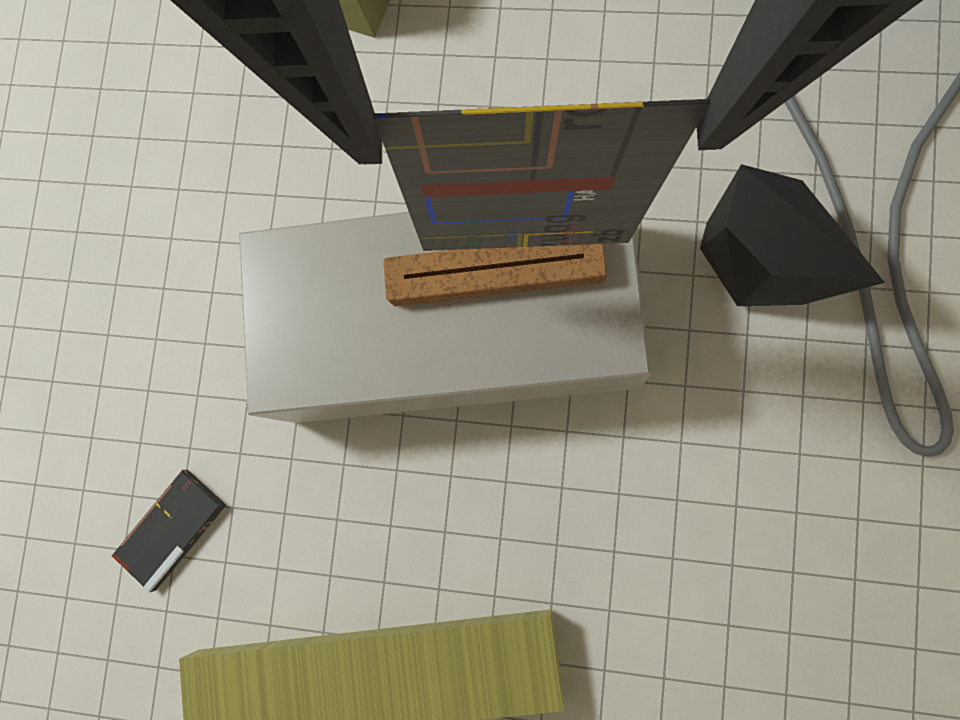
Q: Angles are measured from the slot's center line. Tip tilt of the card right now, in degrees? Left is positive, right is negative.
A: +5.5°
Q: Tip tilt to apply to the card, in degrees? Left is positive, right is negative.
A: -5.5°
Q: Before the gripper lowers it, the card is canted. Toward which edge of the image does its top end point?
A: Right
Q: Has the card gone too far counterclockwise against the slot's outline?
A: No
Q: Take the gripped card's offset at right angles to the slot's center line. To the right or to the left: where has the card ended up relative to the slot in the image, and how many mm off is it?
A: To the right, 11.8 mm
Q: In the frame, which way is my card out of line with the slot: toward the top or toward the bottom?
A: bottom
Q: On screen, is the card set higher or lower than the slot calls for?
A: lower
